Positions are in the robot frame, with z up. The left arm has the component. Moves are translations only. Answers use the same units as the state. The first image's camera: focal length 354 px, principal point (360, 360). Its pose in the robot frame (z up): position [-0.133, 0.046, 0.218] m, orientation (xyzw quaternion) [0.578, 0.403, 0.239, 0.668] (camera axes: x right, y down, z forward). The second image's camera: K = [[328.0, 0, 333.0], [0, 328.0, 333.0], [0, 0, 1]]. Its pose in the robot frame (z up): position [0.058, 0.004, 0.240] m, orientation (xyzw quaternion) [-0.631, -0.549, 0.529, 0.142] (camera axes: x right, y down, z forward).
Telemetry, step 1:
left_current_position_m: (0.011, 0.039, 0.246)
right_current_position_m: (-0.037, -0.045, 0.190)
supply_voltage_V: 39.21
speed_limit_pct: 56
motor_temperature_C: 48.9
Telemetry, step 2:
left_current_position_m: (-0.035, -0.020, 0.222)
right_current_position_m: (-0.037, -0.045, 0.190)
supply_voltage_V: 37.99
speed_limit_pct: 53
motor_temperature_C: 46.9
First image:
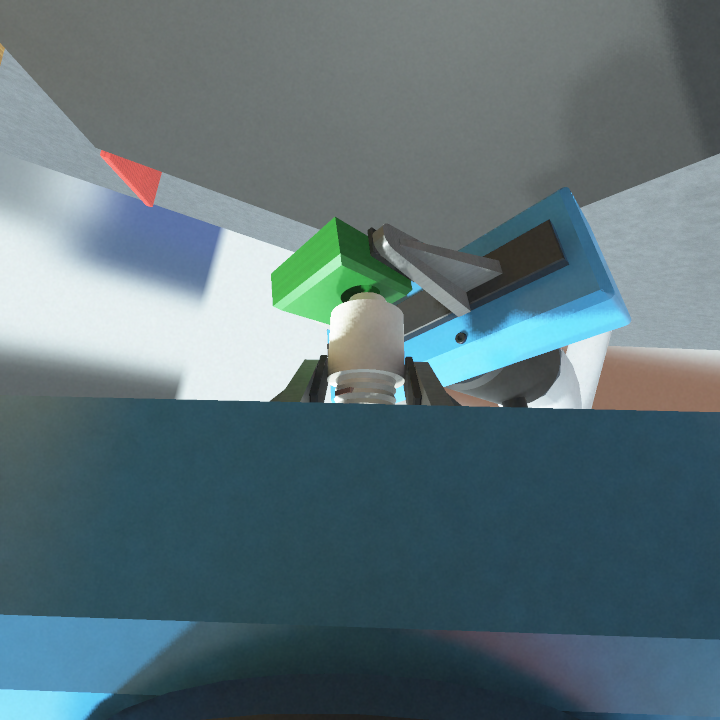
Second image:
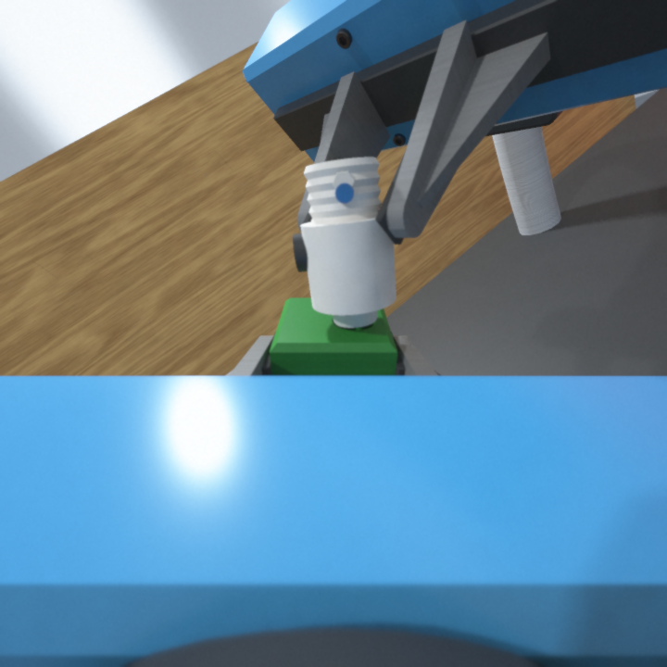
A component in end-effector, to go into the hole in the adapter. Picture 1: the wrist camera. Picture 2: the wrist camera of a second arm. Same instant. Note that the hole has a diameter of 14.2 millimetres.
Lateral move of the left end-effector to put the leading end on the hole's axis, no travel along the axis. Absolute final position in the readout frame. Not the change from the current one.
(-0.038, -0.021, 0.222)
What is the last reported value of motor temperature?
46.9 C
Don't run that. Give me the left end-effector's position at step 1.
(0.011, 0.039, 0.246)
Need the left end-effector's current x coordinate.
-0.035 m
